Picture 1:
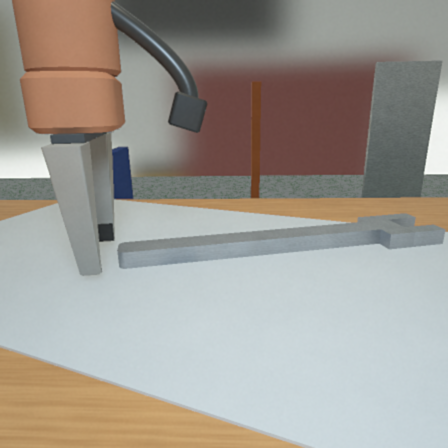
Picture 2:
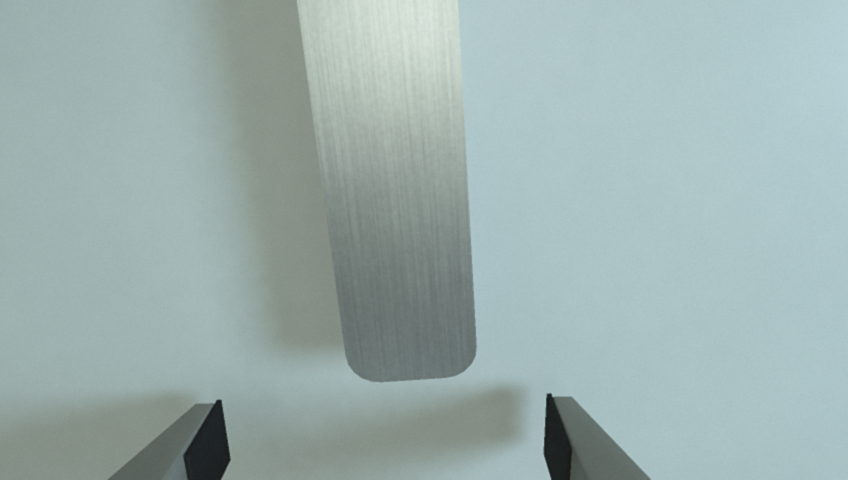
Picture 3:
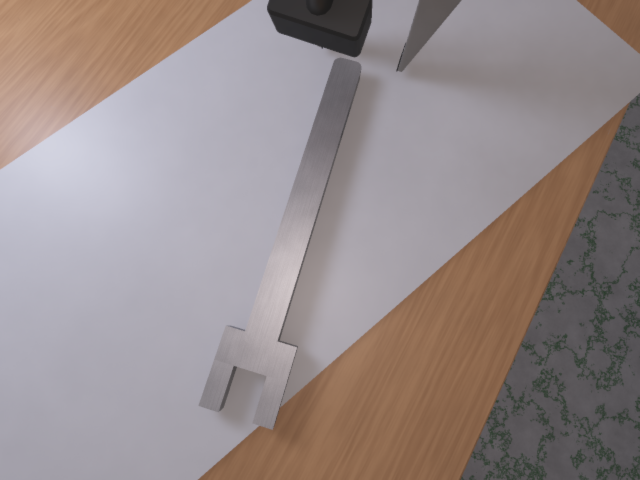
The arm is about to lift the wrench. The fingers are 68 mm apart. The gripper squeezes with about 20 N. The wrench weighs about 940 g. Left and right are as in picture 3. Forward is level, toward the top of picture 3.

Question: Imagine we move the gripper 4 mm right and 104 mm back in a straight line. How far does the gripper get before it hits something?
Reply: About 43 mm
